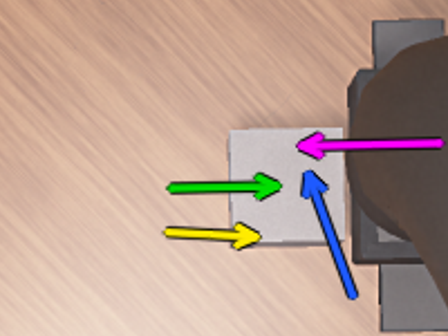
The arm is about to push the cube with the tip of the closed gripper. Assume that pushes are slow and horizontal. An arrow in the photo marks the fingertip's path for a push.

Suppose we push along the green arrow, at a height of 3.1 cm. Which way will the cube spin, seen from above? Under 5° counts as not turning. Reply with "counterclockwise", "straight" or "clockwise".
straight
